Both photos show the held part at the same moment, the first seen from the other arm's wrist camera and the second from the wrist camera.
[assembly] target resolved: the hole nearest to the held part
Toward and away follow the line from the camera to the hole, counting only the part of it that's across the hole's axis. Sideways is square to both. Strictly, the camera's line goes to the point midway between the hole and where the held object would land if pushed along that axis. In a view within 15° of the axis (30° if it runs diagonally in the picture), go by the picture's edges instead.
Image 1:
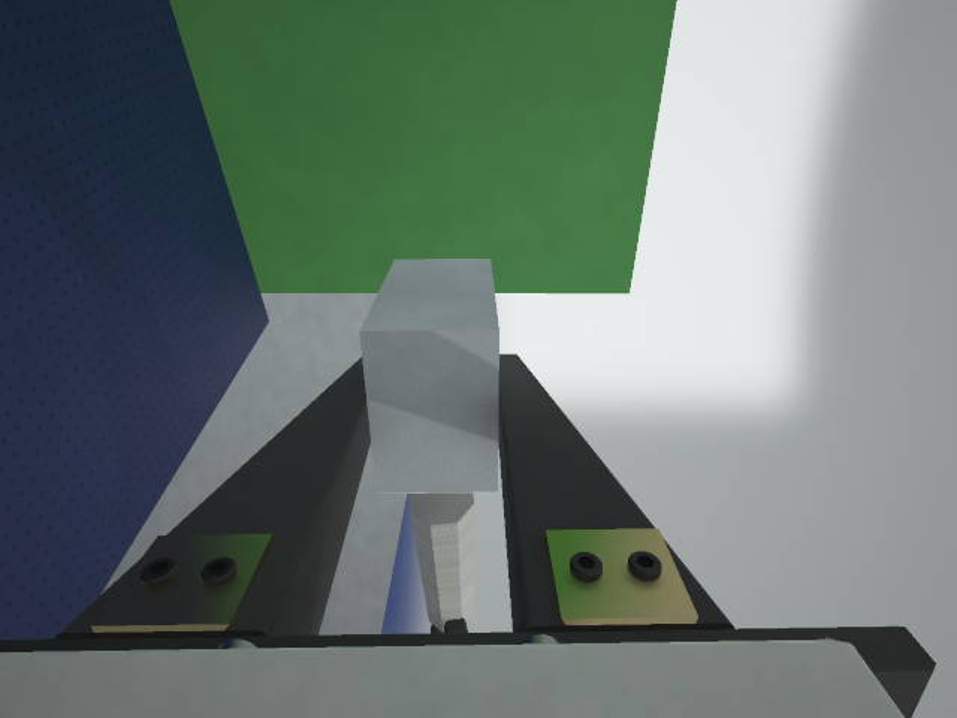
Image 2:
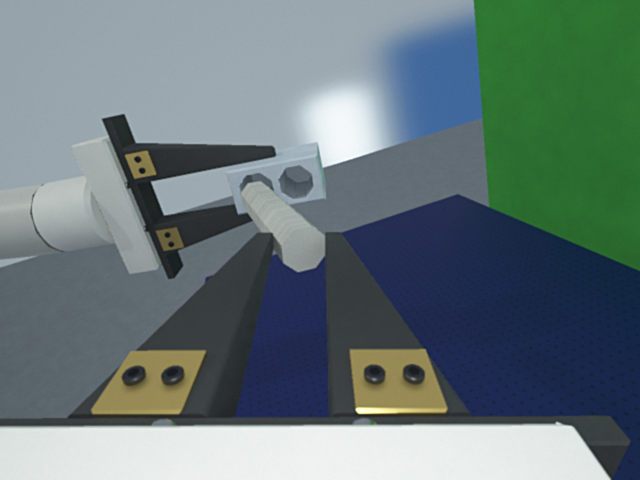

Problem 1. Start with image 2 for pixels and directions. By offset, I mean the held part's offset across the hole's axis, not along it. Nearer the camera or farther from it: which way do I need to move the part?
Farther from it.
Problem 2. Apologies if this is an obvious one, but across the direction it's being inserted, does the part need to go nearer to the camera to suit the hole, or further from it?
further
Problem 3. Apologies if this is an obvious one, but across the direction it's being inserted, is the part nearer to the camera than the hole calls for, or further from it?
nearer
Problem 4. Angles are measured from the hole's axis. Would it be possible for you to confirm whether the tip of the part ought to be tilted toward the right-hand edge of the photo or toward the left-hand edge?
It ought to be tilted toward the right-hand edge.
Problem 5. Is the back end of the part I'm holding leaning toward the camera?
Yes.
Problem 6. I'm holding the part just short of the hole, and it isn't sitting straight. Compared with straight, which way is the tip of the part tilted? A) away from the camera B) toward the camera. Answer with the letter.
A
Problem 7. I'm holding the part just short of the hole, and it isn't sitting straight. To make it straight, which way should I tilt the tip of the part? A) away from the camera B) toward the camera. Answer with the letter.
B
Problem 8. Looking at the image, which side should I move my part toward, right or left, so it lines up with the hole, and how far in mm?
Left, 1.6 mm
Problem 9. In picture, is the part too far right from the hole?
Yes
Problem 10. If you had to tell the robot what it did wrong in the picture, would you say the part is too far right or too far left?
I'd say it's too far right.
